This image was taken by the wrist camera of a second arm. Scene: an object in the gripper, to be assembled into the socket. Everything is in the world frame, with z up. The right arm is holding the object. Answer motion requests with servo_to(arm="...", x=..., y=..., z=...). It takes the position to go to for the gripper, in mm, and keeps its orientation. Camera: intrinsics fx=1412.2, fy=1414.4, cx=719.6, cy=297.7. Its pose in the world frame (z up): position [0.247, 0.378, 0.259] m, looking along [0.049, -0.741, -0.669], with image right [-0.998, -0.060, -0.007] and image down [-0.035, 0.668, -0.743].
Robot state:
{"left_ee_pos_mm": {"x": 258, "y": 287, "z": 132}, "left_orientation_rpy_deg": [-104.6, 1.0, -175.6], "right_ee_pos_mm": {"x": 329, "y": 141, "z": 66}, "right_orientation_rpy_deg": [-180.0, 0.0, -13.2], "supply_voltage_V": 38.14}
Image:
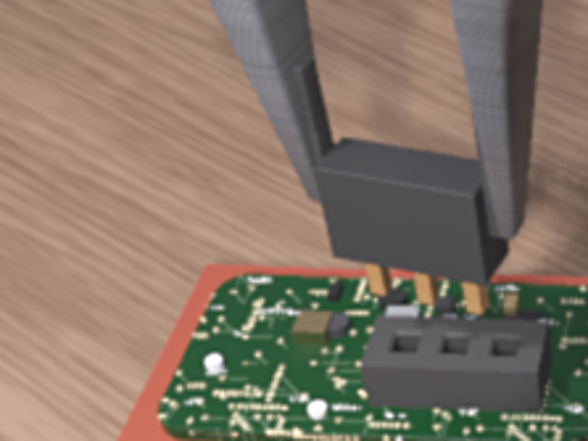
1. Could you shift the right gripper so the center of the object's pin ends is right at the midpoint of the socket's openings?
servo_to(arm="right", x=326, y=138, z=49)

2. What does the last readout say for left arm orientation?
[-104.6, 1.0, -175.6]
